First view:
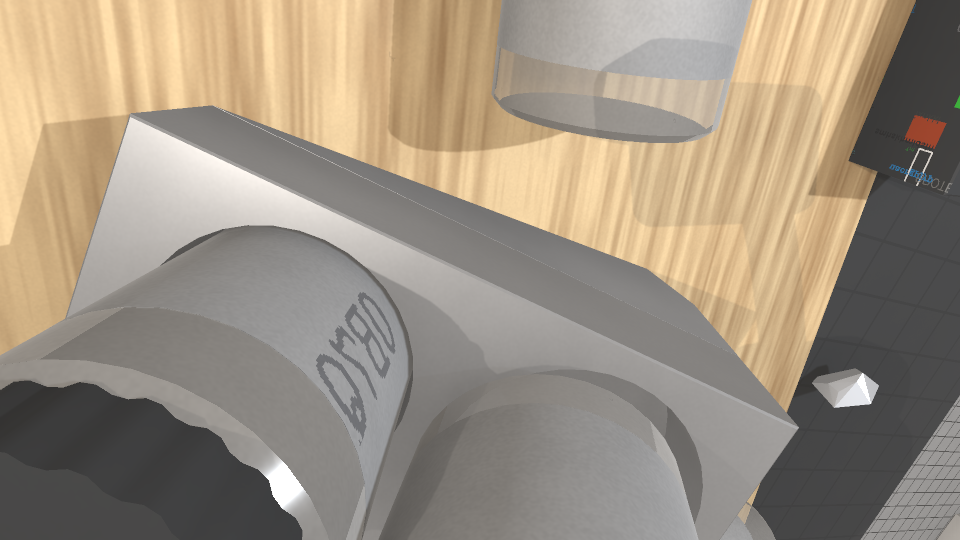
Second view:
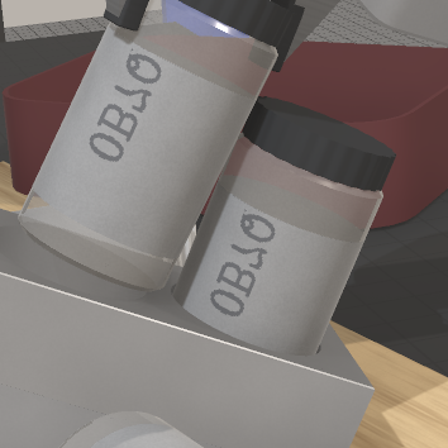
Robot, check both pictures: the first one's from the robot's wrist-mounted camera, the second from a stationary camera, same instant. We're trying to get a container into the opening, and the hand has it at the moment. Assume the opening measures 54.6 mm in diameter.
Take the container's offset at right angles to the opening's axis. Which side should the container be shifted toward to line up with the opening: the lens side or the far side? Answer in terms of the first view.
the far side
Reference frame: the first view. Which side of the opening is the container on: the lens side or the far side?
the lens side
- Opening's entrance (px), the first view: (565, 493)
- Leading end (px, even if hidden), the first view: (543, 492)
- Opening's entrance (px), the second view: (68, 261)
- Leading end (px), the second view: (89, 256)
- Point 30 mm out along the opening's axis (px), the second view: (100, 177)
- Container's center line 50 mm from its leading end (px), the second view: (156, 117)
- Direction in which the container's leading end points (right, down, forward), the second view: [-0.44, 0.88, 0.18]
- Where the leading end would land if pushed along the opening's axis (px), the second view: (85, 267)
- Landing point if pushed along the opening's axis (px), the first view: (542, 480)
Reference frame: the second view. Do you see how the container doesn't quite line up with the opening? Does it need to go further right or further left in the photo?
It needs to go further left.
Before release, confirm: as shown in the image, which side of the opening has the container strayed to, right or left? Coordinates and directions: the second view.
Right
